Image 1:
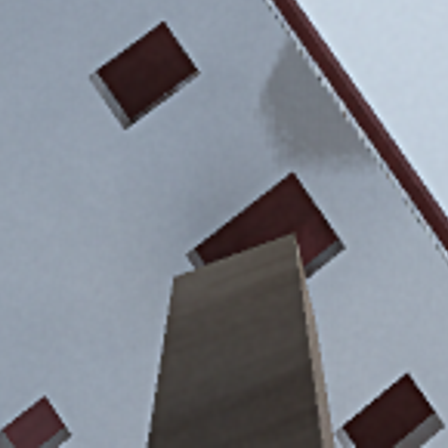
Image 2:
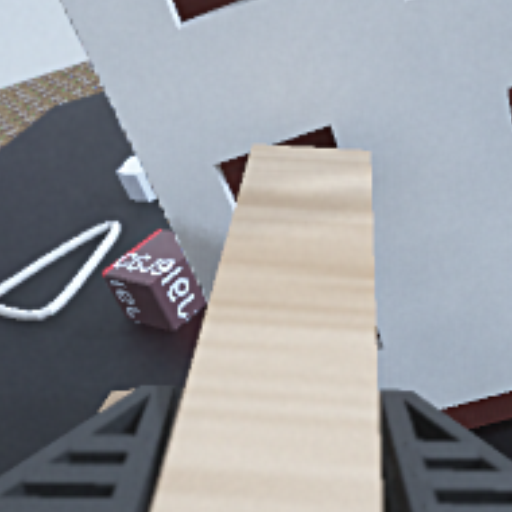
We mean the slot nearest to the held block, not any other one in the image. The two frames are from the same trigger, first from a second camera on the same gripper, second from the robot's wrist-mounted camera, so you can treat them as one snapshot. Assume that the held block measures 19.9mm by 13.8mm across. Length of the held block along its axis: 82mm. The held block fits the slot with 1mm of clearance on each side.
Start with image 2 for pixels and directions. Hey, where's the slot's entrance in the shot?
(286, 185)
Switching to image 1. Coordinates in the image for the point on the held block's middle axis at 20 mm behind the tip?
(245, 373)
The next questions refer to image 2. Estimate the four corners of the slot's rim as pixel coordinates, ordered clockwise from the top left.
(213, 164), (330, 124), (355, 205), (245, 240)
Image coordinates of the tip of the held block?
(309, 183)
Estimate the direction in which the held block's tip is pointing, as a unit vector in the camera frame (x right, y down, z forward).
[0.07, -0.65, 0.76]
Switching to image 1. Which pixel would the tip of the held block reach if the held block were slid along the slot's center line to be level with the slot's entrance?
(247, 275)
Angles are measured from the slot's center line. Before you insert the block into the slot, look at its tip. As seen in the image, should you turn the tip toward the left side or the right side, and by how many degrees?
The right side, 3 degrees
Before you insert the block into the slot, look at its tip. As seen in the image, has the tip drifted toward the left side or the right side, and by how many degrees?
The left side, 3 degrees
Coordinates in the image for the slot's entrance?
(266, 251)
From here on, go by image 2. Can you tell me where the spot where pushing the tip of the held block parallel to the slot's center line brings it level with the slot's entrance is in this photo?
(308, 171)
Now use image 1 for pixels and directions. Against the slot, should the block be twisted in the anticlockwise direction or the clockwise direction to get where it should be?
anticlockwise
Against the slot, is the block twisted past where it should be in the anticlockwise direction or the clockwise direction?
clockwise
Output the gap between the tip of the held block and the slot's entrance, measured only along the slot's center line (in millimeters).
5.8
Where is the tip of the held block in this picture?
(245, 296)
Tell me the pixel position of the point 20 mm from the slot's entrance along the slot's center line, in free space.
(261, 328)
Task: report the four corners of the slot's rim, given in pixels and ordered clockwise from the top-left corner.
(185, 254), (292, 171), (346, 247), (239, 333)
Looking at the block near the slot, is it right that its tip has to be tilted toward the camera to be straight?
Yes
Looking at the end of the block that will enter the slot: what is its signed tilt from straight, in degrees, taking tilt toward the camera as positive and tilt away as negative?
-4°
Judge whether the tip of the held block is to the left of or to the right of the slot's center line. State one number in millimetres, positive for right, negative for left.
-2.9
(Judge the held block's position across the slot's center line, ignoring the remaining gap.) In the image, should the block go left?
No
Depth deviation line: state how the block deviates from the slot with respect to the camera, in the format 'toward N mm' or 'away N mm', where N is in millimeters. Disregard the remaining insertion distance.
away 4.0 mm
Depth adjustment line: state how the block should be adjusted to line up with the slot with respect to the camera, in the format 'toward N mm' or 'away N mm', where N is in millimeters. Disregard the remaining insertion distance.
toward 4.0 mm
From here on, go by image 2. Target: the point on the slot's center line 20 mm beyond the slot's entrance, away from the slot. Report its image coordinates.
(286, 235)
